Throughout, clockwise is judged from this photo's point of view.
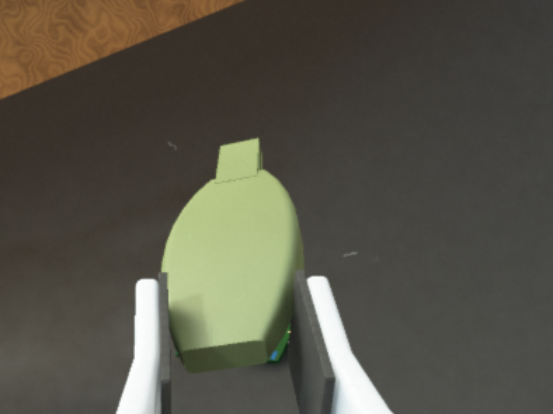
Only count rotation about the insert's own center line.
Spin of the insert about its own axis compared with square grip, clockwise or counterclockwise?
counterclockwise
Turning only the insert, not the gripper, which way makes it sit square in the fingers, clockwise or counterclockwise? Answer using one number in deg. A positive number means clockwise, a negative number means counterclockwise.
14.3
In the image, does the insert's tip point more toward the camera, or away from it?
away
